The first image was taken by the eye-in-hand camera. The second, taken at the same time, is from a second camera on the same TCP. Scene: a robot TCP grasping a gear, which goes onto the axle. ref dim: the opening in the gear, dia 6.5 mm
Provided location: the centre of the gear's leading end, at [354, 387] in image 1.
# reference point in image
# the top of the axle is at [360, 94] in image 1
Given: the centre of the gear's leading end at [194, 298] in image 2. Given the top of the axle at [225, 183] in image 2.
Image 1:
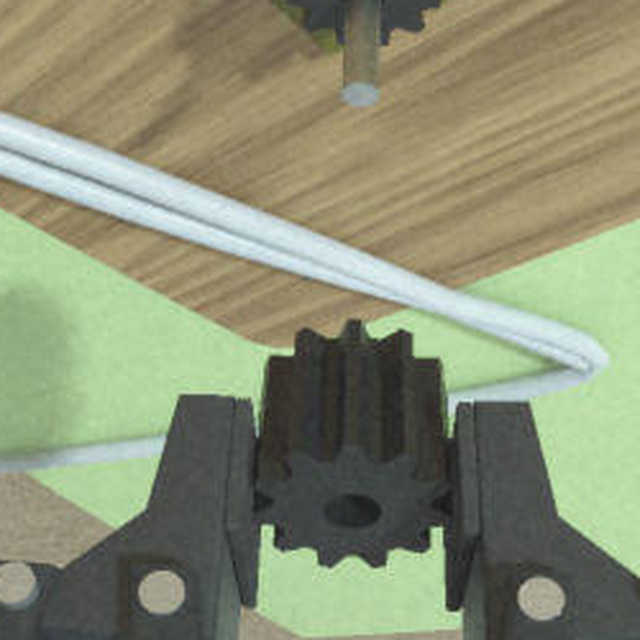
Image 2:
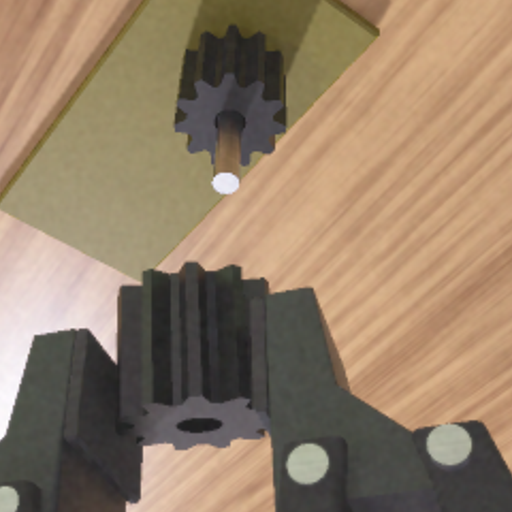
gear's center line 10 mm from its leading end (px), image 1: [353, 449]
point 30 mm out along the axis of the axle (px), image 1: [355, 286]
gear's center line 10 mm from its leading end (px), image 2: [197, 362]
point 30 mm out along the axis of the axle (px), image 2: [218, 300]
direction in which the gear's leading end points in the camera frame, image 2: [-0.06, -0.86, 0.51]
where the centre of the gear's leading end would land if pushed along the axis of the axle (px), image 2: [209, 142]
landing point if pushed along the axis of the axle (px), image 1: [360, 139]

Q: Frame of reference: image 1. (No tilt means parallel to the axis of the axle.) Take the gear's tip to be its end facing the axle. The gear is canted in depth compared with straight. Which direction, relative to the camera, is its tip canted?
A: Away from the camera

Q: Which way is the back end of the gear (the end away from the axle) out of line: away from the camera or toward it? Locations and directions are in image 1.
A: Toward it

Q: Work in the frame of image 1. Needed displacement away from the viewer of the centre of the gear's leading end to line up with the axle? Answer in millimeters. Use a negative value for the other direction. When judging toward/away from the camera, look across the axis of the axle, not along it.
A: -9.8

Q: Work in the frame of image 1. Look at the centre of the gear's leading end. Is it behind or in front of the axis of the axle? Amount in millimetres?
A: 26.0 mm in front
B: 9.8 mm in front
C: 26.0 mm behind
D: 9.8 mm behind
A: D

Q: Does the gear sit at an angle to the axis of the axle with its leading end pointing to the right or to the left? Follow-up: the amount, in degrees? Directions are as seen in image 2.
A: 6° left

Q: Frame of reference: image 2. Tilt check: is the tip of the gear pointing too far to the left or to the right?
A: left

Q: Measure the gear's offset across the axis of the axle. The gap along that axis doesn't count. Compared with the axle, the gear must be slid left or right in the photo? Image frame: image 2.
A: Right

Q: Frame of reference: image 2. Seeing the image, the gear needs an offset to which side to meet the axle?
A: The right
